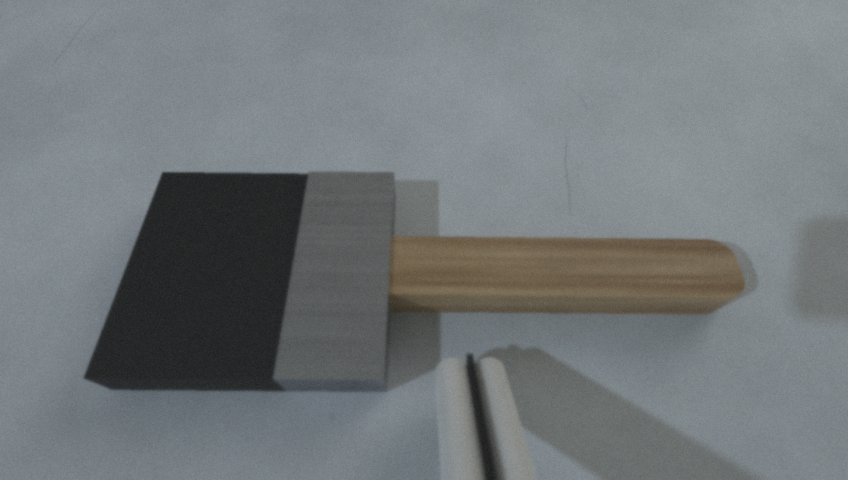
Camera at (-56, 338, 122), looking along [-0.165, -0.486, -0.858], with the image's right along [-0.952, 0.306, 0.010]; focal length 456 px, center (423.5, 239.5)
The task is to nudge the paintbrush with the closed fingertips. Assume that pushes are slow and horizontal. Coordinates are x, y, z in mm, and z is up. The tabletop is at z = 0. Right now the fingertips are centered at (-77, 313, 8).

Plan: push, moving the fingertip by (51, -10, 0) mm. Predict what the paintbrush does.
It slides, and turns clockwise by about 30° (seen from above).
